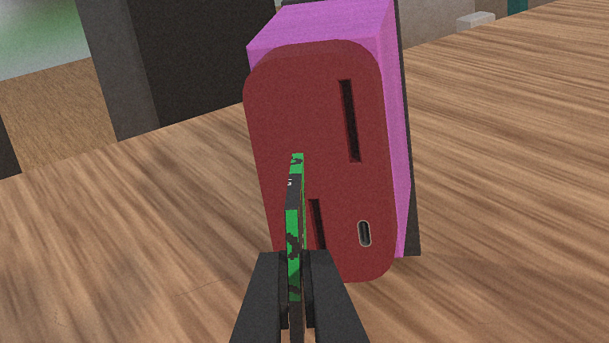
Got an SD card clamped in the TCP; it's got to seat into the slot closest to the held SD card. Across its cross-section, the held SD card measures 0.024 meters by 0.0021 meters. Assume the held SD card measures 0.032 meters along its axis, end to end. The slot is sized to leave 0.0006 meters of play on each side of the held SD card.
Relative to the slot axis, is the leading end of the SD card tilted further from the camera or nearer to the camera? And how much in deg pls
Further, 12 degrees
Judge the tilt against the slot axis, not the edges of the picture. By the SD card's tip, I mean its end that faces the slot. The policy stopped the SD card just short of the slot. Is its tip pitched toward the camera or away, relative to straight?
Its tip is pitched away from the camera.
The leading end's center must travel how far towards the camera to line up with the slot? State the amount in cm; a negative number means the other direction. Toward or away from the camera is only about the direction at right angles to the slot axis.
-0.80
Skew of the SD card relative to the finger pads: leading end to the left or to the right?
Right
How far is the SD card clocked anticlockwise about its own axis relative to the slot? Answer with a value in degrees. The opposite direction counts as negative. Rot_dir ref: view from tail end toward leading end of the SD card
-6
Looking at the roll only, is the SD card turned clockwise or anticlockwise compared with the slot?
Clockwise
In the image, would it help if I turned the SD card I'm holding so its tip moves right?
Yes
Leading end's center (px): (300, 213)
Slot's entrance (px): (349, 123)
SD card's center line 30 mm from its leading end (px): (294, 278)
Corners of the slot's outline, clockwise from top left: (338, 81), (349, 80), (360, 163), (349, 163)
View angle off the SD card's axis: 20 degrees
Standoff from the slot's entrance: 6.93 cm
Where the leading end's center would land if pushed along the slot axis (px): (346, 93)
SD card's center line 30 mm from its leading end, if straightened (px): (264, 305)
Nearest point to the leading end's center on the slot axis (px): (305, 251)
